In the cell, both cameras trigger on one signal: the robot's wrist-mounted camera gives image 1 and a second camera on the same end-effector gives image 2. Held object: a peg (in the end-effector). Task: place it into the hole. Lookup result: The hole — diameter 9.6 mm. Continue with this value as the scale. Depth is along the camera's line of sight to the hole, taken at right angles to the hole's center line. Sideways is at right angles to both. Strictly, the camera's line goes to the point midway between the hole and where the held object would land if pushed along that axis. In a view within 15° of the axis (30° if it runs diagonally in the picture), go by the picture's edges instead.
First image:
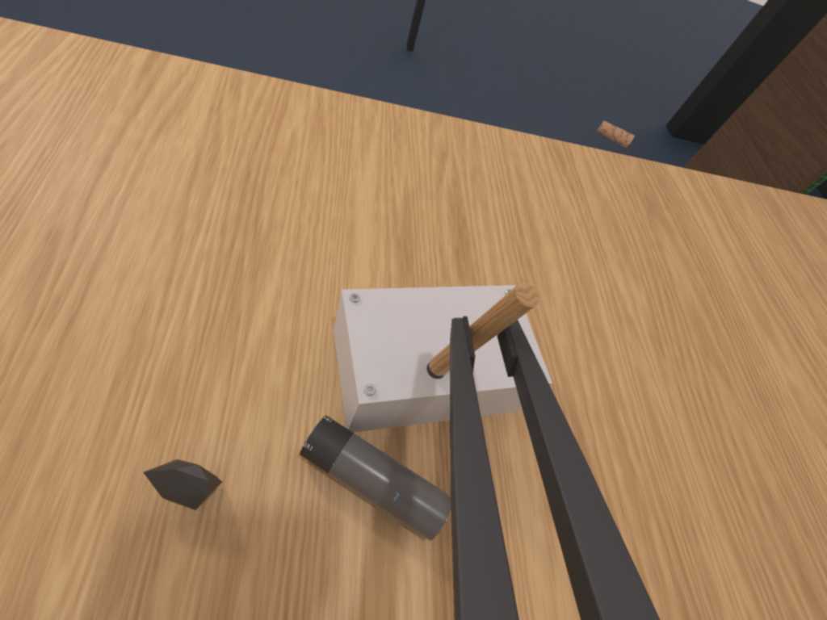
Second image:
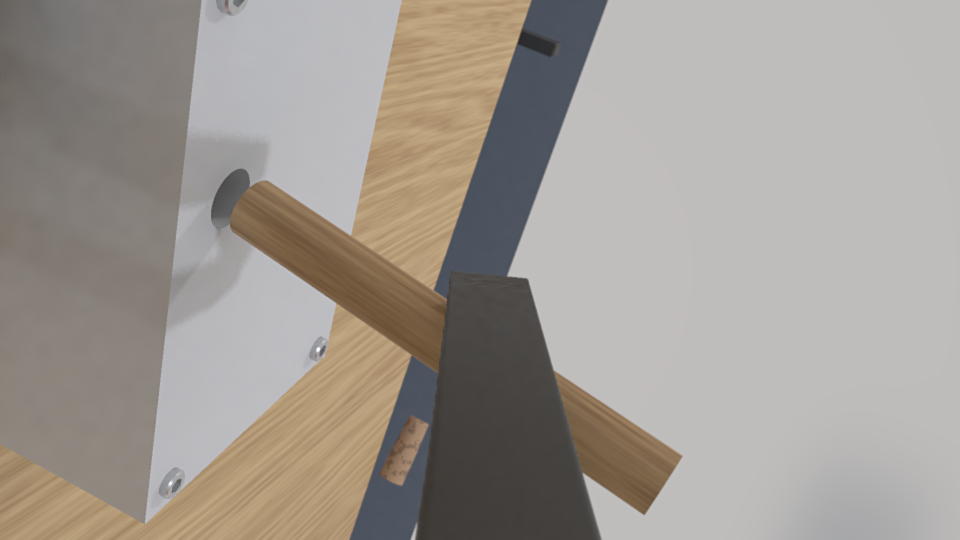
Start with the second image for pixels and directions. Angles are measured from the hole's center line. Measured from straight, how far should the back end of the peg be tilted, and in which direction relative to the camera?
2.2°, away from the camera
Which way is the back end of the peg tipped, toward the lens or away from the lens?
Toward the lens
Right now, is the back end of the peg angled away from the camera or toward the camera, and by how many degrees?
Toward the camera, 2.2 degrees
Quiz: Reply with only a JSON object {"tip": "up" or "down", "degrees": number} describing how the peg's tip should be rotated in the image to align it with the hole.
{"tip": "down", "degrees": 8.5}
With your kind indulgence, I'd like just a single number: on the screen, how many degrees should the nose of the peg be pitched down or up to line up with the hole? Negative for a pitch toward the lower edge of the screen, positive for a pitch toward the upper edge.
-8.5°
